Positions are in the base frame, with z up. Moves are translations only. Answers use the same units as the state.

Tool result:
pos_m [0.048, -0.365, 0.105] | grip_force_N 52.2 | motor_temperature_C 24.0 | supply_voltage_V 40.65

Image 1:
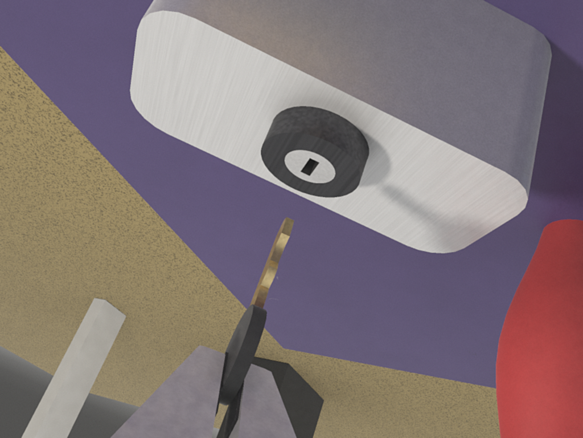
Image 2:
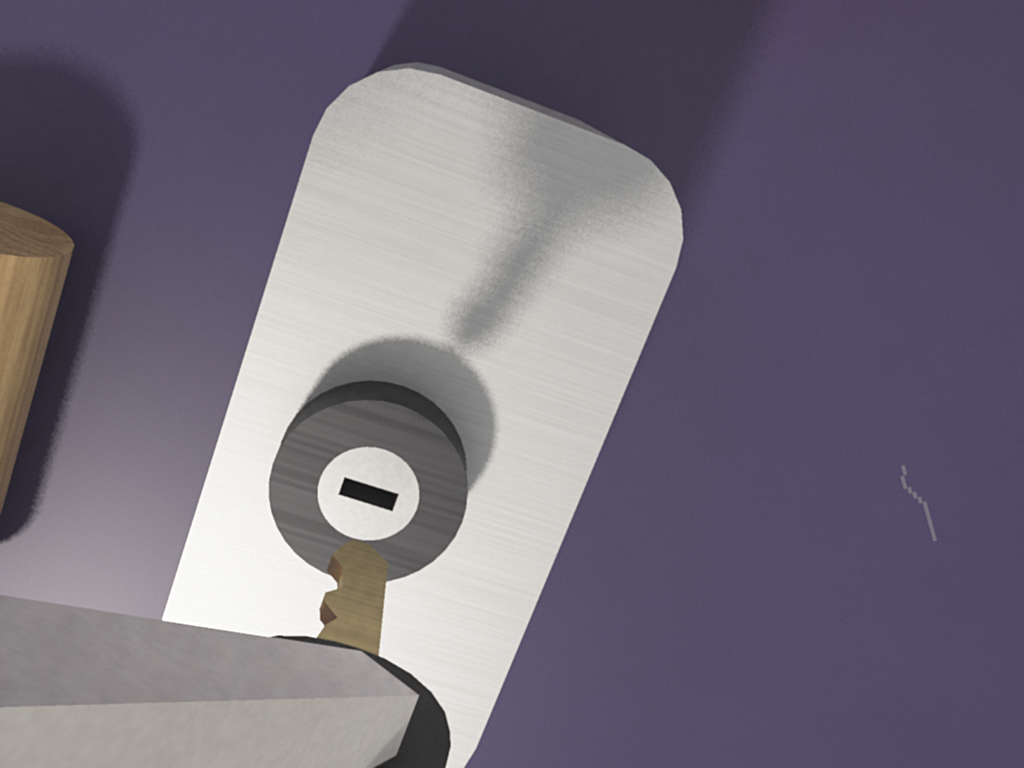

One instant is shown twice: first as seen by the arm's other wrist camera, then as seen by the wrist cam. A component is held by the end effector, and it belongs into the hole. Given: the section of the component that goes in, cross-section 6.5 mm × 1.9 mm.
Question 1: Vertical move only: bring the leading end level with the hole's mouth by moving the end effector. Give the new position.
[0.048, -0.365, 0.090]
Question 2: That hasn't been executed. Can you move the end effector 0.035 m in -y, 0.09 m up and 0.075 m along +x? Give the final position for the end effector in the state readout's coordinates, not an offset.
[0.123, -0.400, 0.195]
